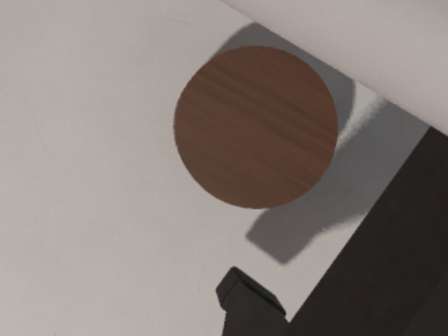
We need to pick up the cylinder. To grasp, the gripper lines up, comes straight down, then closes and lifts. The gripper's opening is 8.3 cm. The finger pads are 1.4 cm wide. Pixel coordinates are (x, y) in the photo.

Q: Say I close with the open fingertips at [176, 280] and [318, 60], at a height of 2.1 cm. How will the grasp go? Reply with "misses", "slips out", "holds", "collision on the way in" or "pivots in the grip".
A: holds
